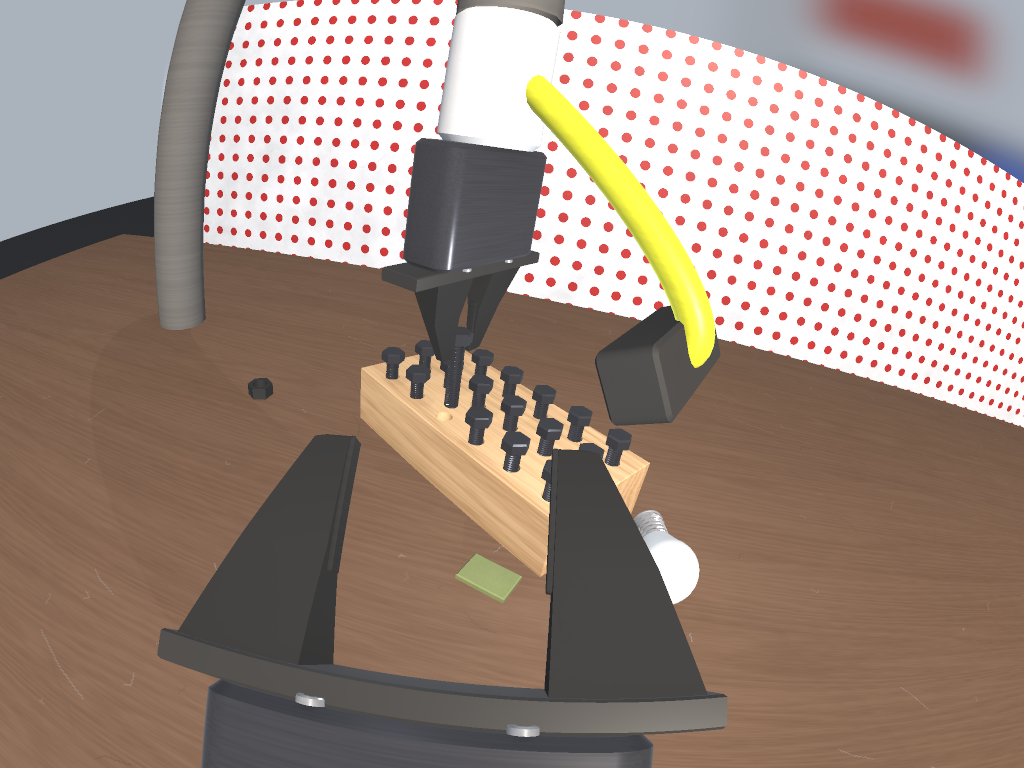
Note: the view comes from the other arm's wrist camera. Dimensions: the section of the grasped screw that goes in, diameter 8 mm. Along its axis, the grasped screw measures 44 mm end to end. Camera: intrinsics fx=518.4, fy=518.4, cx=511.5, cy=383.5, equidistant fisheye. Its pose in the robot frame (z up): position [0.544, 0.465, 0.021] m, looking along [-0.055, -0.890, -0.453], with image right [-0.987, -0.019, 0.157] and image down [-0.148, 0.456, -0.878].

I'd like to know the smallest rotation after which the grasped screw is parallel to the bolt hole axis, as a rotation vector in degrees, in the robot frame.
[0, 0, 0]

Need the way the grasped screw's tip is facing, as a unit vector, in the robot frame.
[0.00, 0.00, -1.00]

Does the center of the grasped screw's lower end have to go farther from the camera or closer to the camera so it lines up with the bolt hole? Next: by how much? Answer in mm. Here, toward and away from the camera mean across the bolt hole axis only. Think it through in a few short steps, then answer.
Tip at (450, 405), bolt hole at (444, 416)
Gap along the axis ≈ 8.3 mm
Pushed straight in, it lands at (449, 418)
Its miss has a component of 0.9 px closer to the camera
Scale that way ≈ 0.94 px/mm
Offset = 0.9 / 0.94 = 1.0 mm
So: farther, 1.0 mm

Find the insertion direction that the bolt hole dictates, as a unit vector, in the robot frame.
[0.00, 0.00, -1.00]
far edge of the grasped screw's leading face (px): (451, 401)
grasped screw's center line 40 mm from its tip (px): (459, 338)
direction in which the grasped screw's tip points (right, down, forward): [-0.16, 0.88, 0.45]
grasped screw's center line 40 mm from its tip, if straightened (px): (459, 338)
